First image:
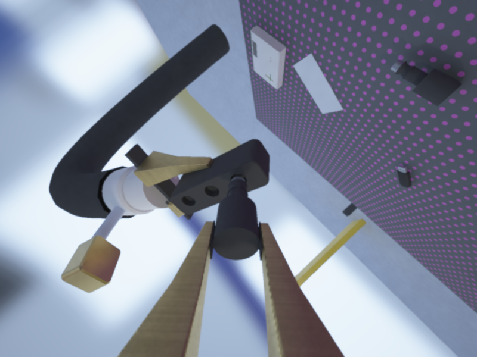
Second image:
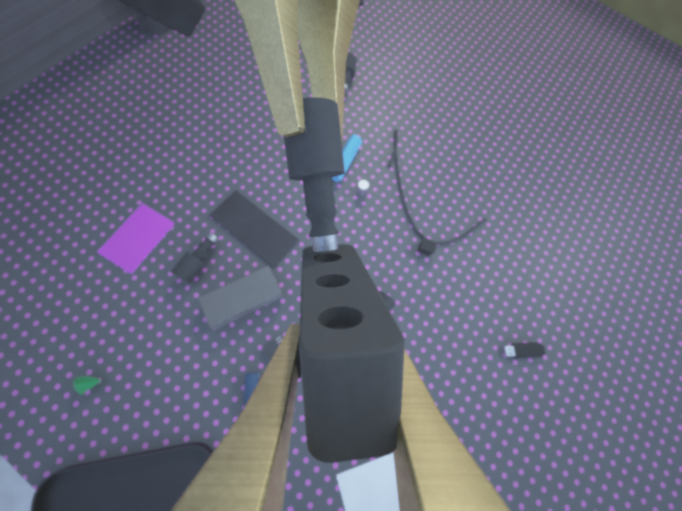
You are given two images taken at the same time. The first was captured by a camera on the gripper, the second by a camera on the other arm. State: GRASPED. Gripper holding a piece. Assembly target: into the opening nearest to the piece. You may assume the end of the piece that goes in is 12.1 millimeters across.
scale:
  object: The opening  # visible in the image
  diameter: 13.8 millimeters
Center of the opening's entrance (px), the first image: (238, 180)
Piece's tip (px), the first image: (238, 182)
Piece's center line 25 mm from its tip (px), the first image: (237, 200)
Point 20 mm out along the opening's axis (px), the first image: (235, 196)
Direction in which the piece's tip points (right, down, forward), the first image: [0.01, -0.52, 0.86]
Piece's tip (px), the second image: (325, 249)
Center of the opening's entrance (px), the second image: (327, 257)
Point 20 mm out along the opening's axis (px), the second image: (325, 217)
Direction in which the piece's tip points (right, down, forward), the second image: [0.11, 0.98, 0.14]
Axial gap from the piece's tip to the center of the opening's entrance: 4 mm
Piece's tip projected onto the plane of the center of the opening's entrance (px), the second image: (326, 257)
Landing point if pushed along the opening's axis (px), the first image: (238, 179)
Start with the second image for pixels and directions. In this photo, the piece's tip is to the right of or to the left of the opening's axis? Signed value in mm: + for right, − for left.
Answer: -1
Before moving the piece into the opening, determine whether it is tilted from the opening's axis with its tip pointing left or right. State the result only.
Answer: Right
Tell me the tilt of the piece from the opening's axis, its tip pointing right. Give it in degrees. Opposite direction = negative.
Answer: 4
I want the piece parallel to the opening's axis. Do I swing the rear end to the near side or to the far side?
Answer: Near side
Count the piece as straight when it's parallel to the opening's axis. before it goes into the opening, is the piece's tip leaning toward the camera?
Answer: yes
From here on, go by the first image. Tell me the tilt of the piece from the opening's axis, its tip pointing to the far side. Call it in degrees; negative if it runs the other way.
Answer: 10
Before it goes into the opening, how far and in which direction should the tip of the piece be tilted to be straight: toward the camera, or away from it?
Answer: 10° toward the camera
